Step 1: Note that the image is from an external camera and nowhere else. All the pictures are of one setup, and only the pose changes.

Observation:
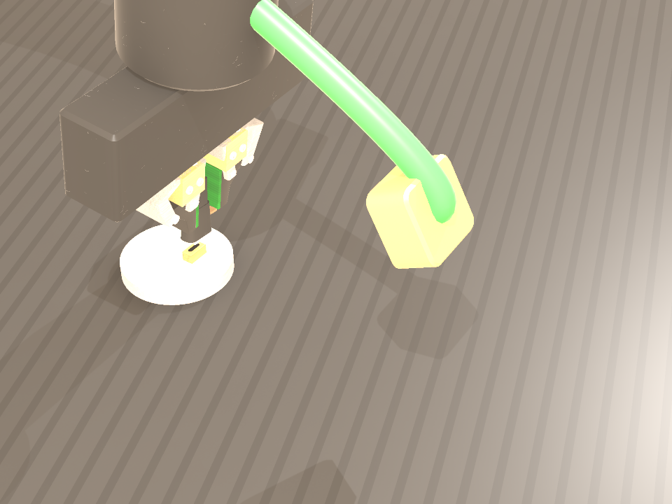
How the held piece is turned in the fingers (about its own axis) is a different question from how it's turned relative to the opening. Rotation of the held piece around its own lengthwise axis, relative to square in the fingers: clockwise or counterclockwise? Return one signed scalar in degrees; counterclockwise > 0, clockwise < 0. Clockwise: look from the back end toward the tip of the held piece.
0.1
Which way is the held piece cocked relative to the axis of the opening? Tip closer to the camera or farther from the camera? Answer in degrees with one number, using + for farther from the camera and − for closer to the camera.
-6.0
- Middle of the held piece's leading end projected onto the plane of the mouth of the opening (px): [196, 248]
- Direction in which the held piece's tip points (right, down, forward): [-0.05, 0.85, 0.53]
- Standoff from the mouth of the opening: 0.0035 m

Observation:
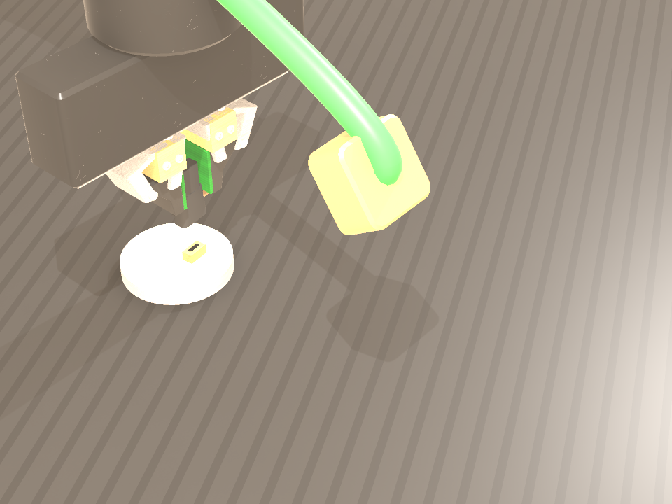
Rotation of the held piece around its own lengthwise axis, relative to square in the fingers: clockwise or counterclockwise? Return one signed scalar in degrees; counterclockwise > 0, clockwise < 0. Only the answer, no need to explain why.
6.8
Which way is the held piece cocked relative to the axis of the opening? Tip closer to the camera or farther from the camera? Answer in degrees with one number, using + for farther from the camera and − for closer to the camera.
0.0
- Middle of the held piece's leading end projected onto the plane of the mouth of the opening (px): [193, 247]
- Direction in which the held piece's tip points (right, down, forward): [0.01, 0.78, 0.62]
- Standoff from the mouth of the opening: 0.0140 m

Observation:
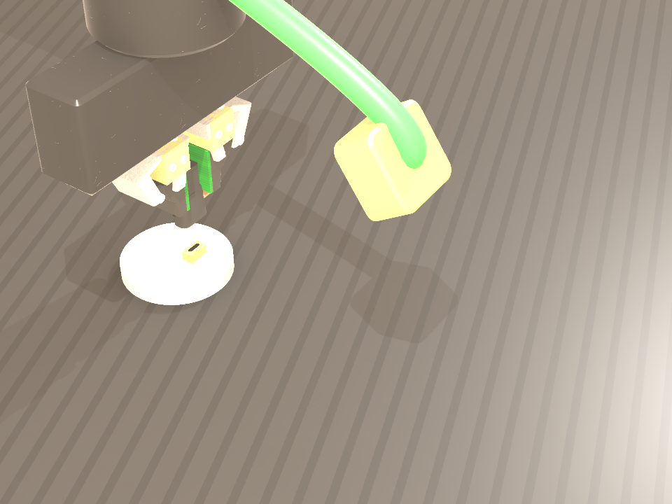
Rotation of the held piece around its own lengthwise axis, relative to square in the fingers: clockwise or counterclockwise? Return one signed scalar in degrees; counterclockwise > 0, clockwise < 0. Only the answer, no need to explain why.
0.0
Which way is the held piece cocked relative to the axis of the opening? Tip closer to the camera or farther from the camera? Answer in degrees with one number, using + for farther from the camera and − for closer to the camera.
0.0
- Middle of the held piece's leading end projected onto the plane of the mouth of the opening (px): [193, 247]
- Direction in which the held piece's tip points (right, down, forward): [0.01, 0.78, 0.62]
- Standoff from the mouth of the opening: 0.0134 m

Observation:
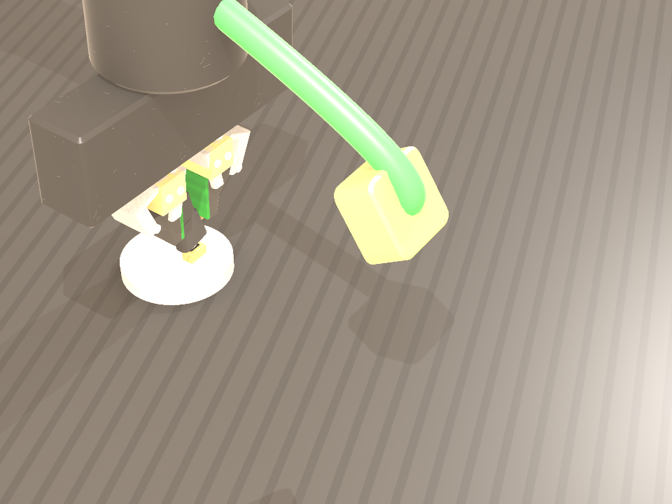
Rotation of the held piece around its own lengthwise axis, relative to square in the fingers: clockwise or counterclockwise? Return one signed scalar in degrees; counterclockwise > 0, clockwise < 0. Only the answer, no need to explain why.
-2.0
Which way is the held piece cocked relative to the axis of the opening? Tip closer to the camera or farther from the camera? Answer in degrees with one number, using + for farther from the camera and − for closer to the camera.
10.1
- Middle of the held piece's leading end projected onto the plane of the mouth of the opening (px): [194, 247]
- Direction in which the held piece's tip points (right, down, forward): [0.14, 0.64, 0.76]
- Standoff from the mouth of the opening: 0.0006 m

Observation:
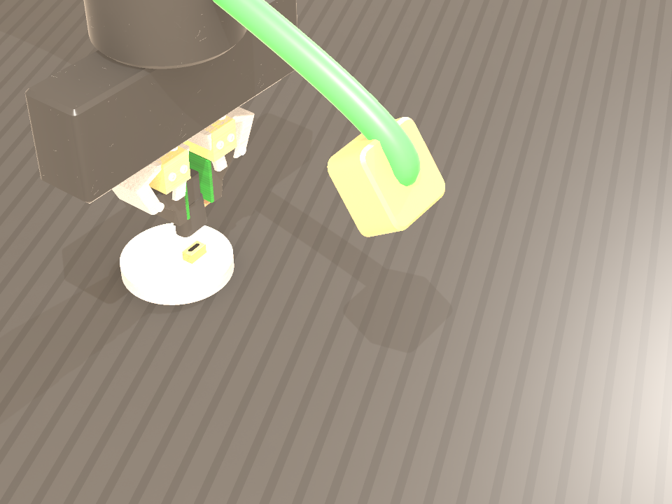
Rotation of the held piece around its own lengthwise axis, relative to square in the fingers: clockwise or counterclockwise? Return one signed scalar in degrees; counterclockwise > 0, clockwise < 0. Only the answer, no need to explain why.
2.1
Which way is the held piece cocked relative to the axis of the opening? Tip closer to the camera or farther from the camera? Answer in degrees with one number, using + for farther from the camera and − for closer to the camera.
0.0
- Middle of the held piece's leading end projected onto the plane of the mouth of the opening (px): [193, 247]
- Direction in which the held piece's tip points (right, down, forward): [0.01, 0.78, 0.62]
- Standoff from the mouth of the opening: 0.0078 m

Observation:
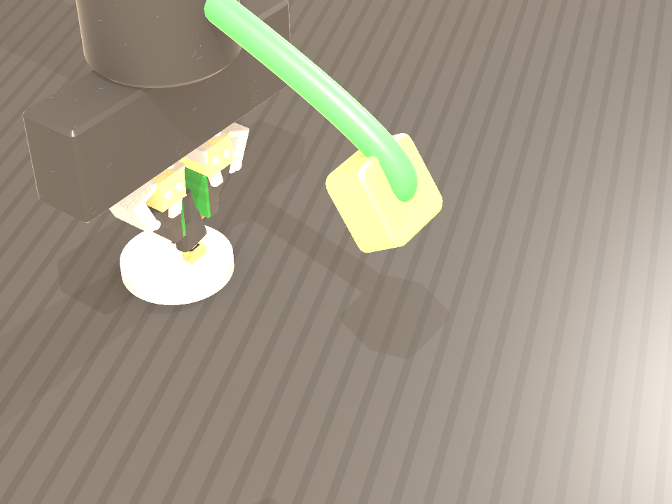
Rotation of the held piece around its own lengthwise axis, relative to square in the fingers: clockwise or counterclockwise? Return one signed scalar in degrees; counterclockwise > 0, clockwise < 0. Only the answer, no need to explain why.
0.0
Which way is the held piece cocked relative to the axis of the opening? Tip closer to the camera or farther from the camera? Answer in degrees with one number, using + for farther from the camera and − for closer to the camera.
7.6
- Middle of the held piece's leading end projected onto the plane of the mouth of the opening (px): [193, 247]
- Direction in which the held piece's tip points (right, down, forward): [0.11, 0.68, 0.73]
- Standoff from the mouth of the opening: 0.0005 m

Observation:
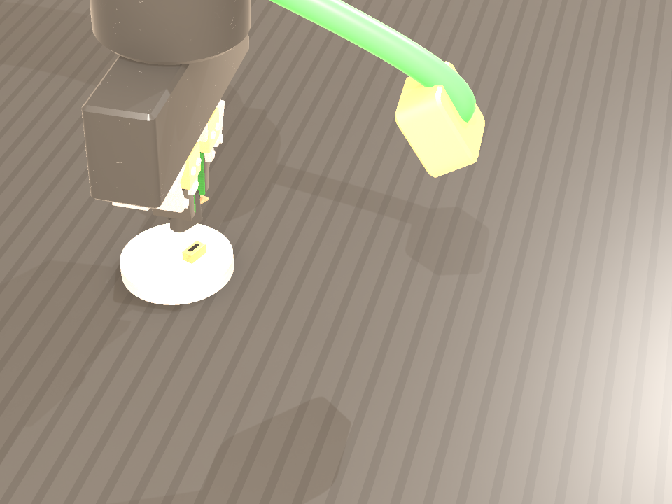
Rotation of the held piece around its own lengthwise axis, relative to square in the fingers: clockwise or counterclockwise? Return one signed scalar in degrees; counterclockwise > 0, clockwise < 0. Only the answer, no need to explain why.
-27.4
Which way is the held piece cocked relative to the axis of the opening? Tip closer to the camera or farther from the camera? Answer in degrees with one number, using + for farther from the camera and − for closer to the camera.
-2.2
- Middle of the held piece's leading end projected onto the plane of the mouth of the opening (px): [188, 245]
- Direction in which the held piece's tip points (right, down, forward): [-0.03, 0.81, 0.59]
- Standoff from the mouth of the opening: 0.0084 m

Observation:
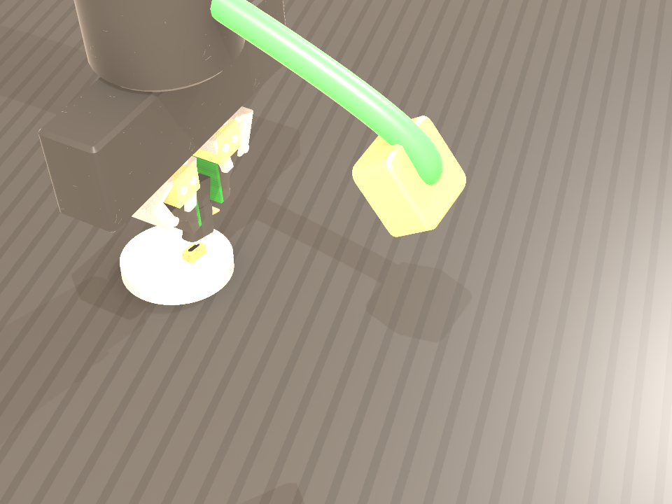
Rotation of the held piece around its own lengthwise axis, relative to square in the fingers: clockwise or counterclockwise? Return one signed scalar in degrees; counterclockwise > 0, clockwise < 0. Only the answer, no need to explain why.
-5.2
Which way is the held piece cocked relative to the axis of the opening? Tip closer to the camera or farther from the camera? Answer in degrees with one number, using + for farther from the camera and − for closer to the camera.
-7.6
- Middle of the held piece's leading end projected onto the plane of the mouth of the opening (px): [198, 249]
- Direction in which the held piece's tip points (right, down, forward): [-0.07, 0.86, 0.50]
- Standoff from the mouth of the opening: 0.0040 m
